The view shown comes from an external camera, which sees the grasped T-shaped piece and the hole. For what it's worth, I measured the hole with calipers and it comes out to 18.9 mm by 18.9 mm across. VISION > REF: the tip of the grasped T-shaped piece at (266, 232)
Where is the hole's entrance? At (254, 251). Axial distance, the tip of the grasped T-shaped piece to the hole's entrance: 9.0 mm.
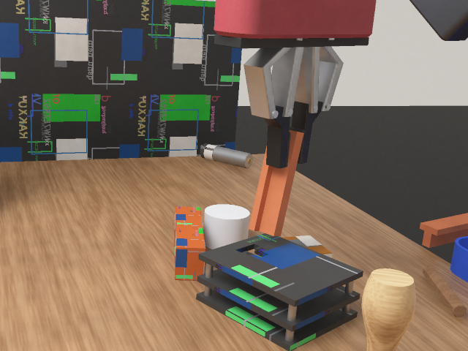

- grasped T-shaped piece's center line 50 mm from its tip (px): (282, 162)
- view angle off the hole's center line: 67 deg
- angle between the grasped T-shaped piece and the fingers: 14 deg
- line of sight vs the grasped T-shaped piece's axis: 81 deg
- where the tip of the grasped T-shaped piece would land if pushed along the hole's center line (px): (265, 244)
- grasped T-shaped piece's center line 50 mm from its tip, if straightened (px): (273, 163)
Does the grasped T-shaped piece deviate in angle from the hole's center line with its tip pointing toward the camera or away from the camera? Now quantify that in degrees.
toward, 12 deg
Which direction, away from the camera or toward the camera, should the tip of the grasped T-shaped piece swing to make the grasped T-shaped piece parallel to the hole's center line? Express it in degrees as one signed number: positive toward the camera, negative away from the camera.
-12
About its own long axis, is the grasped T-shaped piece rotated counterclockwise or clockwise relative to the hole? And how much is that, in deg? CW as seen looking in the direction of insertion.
counterclockwise, 2 deg
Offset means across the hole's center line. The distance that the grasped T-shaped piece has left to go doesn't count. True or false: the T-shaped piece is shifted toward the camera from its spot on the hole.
False
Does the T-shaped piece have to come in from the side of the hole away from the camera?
Yes
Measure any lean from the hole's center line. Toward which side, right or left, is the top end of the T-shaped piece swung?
right
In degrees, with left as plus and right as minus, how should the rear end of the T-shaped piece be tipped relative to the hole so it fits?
+7°
